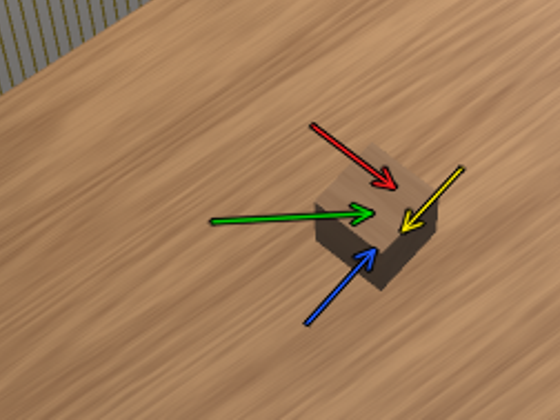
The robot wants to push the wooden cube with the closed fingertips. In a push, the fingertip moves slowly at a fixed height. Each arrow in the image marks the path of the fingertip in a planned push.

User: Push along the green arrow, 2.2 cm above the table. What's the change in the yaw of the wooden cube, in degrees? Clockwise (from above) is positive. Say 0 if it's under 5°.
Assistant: 0
